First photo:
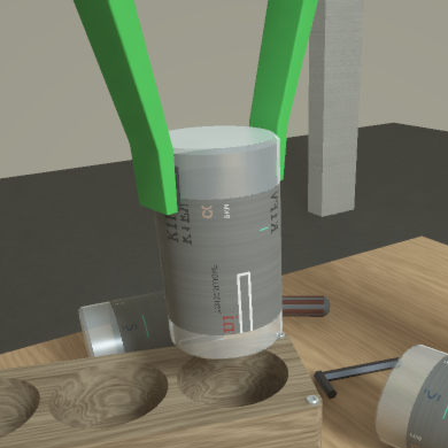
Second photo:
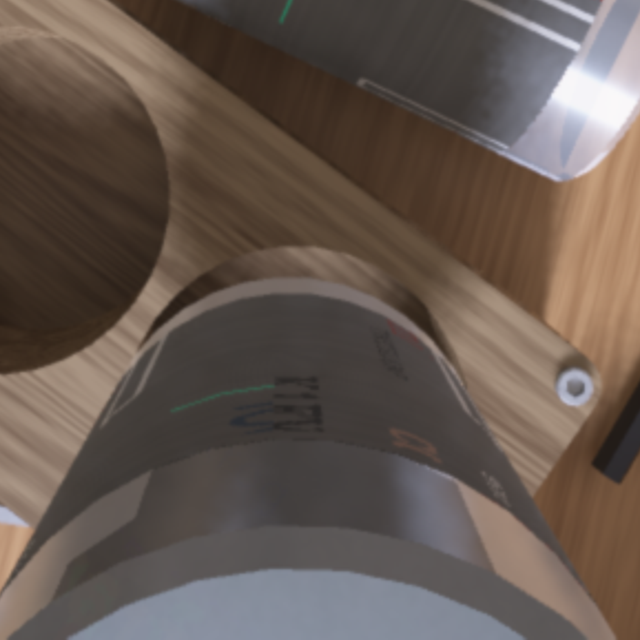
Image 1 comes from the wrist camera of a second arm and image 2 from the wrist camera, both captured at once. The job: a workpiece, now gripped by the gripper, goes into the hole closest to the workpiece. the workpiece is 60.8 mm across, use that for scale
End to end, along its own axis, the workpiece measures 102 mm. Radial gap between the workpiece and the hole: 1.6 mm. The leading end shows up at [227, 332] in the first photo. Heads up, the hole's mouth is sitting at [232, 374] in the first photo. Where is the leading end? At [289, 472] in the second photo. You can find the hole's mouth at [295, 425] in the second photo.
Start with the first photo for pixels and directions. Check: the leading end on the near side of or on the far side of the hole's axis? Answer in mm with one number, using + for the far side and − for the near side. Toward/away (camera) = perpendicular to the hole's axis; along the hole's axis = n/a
-0.3
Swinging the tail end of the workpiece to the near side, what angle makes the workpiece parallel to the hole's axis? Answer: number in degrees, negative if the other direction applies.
-0.3
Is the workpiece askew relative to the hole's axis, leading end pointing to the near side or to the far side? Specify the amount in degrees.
0.3 degrees to the far side
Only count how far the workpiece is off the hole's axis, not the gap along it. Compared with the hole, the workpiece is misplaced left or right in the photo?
Left
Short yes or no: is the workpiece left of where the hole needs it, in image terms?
Yes
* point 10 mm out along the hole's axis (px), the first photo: [231, 359]
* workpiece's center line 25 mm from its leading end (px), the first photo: [223, 290]
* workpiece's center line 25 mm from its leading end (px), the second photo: [290, 538]
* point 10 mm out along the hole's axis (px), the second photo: [296, 442]
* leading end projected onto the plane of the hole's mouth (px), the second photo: [288, 420]
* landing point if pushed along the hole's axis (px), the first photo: [230, 374]
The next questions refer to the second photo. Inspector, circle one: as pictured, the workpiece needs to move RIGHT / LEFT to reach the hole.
Right
